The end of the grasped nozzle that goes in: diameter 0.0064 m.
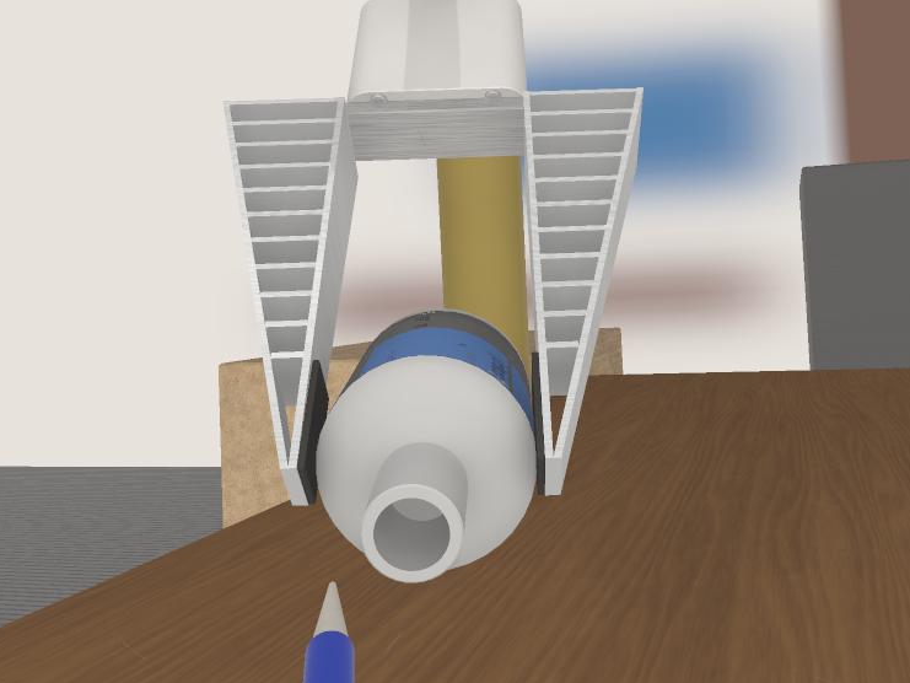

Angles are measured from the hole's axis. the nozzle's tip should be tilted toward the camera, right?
yes
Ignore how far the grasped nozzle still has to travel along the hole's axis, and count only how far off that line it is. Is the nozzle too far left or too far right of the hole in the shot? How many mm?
Left, 11.3 mm
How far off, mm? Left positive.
11.3 mm
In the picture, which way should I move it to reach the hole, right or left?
right
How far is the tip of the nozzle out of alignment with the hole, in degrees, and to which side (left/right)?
8 degrees, left
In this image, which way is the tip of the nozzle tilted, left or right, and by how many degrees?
Left, 8 degrees
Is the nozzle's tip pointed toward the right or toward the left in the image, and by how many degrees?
Toward the left, 8°
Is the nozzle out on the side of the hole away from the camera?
Yes
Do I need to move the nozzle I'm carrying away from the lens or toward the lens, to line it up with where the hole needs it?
I need to move it toward the lens.
